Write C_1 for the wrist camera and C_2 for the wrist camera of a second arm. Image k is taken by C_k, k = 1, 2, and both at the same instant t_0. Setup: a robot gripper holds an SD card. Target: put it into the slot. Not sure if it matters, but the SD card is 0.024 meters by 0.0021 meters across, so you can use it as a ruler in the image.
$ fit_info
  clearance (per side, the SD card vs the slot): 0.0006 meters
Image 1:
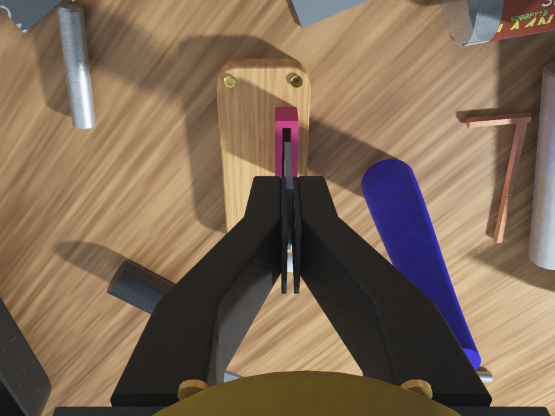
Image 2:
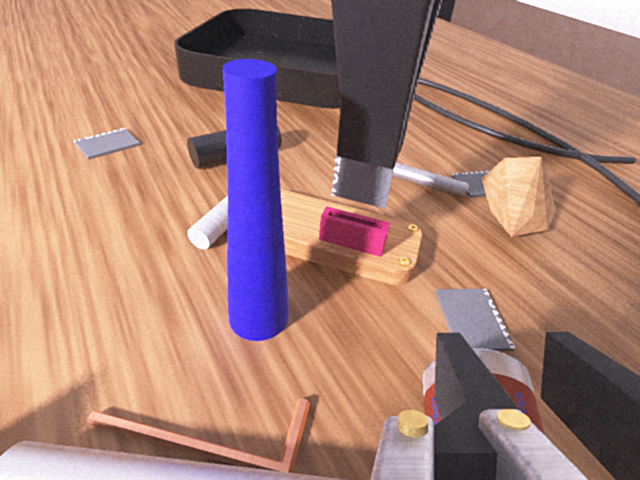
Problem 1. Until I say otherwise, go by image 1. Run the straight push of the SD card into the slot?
Yes. It's lined up and straight, so push it straight in.
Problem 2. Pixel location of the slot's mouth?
[286, 157]
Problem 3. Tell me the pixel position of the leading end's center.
[286, 171]
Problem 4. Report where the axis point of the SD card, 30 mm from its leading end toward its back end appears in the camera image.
[288, 217]
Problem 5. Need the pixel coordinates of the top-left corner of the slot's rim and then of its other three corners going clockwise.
[282, 127], [291, 127], [289, 185], [281, 185]
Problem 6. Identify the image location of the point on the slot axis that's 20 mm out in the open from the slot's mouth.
[287, 184]
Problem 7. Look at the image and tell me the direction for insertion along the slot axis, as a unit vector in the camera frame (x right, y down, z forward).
[0.00, -0.56, 0.83]
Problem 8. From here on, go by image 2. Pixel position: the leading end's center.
[358, 200]
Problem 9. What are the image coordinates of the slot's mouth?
[355, 219]
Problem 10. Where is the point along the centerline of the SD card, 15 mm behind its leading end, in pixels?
[363, 171]
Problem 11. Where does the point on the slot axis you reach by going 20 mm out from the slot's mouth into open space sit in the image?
[361, 182]
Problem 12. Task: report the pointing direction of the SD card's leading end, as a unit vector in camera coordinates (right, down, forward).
[-0.08, 0.75, 0.65]
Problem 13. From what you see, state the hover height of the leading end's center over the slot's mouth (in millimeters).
10.5 mm
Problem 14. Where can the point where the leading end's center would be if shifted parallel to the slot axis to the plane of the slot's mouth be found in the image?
[355, 219]
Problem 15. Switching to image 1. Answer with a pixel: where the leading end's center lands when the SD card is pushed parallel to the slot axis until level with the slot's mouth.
[286, 157]
